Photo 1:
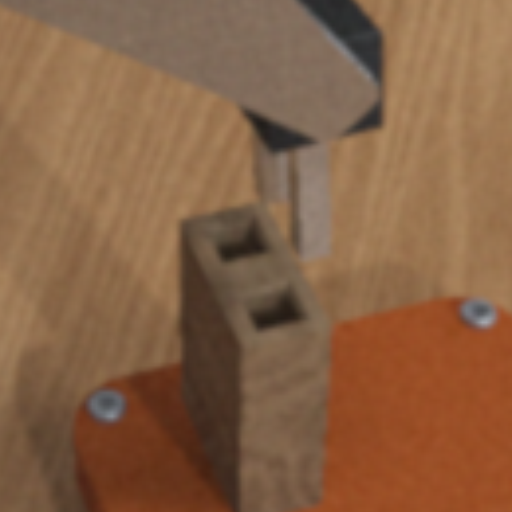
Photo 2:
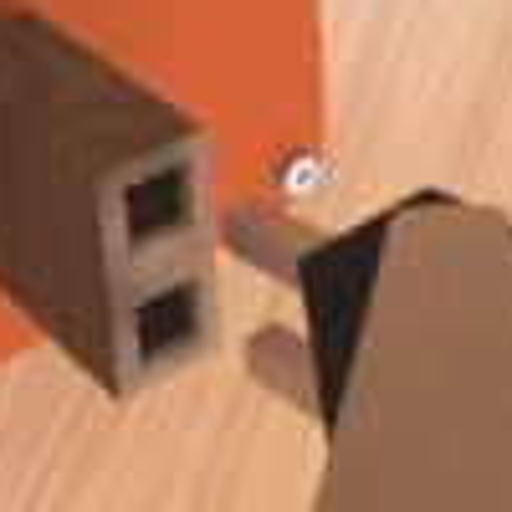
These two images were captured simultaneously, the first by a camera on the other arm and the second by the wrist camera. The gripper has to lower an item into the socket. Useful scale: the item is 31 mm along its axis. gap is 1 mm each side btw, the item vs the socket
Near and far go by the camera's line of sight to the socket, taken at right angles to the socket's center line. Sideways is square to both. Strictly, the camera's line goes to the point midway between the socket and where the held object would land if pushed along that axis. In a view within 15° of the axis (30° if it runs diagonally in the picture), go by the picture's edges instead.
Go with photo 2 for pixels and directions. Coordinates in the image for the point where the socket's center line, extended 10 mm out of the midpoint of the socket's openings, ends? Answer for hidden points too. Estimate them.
(227, 319)

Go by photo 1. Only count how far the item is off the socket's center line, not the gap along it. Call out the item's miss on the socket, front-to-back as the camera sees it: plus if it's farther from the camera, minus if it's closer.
+1.1 mm

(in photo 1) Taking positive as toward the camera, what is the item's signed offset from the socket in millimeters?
-1.1 mm

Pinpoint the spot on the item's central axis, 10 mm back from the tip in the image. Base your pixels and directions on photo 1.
(288, 150)

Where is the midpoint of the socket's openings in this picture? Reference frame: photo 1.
(253, 272)

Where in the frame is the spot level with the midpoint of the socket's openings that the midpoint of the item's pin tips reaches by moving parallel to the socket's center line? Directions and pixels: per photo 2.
(204, 249)

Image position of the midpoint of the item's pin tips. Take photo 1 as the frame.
(291, 221)

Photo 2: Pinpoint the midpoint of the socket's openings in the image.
(162, 266)

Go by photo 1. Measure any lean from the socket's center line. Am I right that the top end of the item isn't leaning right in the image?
Yes

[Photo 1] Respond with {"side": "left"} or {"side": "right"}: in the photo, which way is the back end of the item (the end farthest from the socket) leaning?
{"side": "left"}

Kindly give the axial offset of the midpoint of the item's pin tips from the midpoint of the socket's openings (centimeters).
0.73 cm

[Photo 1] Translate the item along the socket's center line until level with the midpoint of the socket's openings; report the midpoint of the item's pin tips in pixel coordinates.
(290, 266)

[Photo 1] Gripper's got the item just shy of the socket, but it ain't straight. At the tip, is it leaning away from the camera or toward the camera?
Toward

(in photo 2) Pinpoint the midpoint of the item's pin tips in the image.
(251, 286)

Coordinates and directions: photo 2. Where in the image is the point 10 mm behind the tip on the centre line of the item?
(319, 326)

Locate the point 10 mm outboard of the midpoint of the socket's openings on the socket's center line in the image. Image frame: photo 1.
(255, 210)

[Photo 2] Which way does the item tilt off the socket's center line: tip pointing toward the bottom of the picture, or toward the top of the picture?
down

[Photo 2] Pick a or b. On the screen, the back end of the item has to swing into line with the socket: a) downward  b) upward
a
